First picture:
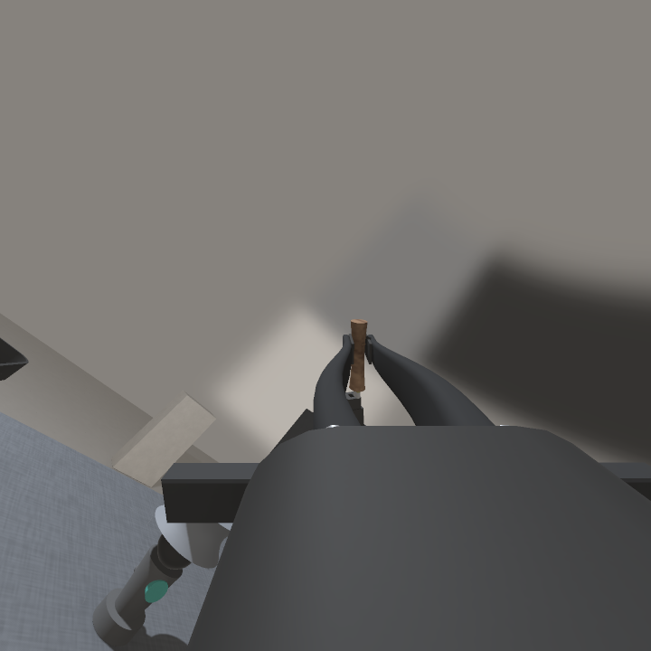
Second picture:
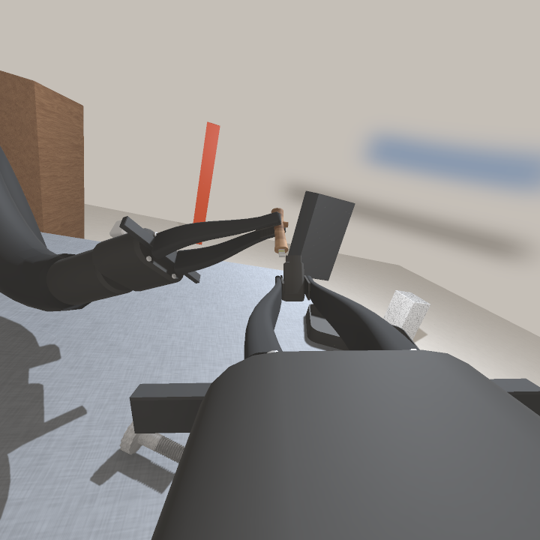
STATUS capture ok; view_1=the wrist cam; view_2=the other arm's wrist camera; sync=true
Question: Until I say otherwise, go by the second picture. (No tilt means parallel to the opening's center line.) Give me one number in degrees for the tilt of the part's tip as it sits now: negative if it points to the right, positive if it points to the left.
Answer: -6°

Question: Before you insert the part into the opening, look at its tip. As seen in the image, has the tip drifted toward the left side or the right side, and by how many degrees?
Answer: The right side, 6 degrees

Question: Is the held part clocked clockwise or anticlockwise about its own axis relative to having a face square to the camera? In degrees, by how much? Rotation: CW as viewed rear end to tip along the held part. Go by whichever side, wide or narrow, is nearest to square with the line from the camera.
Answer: Hard to tell from this view: probably between 43° clockwise and 22° anticlockwise. A closer look or another angle would help.

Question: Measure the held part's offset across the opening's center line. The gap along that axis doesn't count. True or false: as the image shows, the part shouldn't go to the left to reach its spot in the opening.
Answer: True

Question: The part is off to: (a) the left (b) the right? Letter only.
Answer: a

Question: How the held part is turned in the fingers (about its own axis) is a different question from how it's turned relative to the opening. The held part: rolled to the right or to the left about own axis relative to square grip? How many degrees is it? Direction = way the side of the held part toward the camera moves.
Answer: Hard to tell from this view: probably between 23° right and 61° right. A closer look or another angle would help.

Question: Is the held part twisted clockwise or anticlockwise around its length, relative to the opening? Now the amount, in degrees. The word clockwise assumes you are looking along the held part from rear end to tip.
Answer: Hard to tell from this view: probably between 3° clockwise and 35° anticlockwise. A closer look or another angle would help.
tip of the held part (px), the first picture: (356,397)
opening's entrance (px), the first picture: (351,395)
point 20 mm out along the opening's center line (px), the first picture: (350,366)
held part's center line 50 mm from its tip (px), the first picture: (359,321)
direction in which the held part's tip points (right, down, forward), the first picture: [0.00, 0.97, 0.25]
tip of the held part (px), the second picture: (282,256)
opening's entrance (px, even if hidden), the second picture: (293,258)
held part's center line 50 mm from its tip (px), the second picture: (277,212)
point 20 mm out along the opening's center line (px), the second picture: (293,239)
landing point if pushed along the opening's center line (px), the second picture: (282,258)
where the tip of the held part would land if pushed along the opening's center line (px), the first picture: (356,400)

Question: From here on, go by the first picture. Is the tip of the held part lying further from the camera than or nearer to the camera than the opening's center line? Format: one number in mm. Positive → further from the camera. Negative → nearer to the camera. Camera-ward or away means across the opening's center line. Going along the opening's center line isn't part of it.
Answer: -8.1
